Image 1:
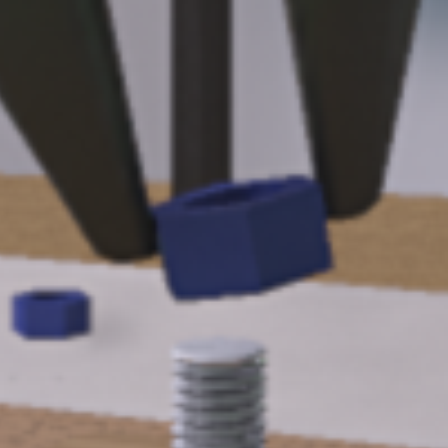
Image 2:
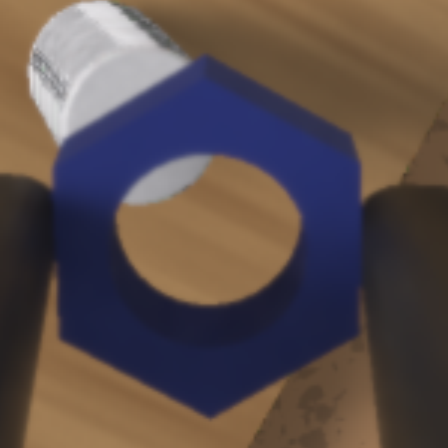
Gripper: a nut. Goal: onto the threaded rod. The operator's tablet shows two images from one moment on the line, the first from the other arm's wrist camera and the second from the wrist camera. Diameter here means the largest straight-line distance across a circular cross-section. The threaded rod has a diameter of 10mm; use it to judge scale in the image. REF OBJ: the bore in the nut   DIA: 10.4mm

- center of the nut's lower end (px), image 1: [249, 278]
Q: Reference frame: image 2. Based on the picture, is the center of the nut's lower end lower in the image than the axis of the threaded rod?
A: yes
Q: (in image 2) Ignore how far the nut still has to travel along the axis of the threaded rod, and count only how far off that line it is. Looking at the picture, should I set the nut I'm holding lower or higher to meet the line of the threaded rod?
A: higher
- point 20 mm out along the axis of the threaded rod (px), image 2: [202, 207]
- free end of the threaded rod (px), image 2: [142, 127]
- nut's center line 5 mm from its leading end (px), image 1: [239, 230]
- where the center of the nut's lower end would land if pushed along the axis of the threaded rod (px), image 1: [249, 354]
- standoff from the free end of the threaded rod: 7.7 mm
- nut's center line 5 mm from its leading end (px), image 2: [208, 236]
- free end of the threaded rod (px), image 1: [219, 346]
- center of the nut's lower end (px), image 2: [208, 215]
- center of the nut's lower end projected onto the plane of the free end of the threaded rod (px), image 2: [185, 184]
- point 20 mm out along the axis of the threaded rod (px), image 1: [219, 150]
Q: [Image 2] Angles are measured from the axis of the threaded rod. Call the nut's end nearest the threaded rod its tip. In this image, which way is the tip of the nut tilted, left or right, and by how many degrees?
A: Right, 11 degrees
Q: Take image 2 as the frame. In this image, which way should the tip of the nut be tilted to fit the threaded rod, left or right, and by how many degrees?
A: Left, 11 degrees
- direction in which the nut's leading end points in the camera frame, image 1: [0.17, 0.96, 0.20]
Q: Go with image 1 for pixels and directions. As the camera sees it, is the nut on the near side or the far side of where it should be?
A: the near side
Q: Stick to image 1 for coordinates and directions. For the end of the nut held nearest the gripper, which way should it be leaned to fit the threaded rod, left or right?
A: right
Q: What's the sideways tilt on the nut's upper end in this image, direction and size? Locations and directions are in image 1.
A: Left, 11°
